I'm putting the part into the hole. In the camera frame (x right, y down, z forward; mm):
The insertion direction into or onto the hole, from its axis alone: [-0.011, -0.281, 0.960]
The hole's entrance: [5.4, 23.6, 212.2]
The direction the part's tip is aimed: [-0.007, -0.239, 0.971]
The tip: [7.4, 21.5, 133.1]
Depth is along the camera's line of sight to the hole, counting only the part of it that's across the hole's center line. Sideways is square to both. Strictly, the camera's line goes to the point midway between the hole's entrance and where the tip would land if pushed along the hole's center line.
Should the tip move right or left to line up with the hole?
Left
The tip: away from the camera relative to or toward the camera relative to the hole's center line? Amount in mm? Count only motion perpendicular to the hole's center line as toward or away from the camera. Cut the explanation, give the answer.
Toward, 24 mm
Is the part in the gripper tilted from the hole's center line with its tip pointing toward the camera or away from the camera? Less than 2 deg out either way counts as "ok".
Away
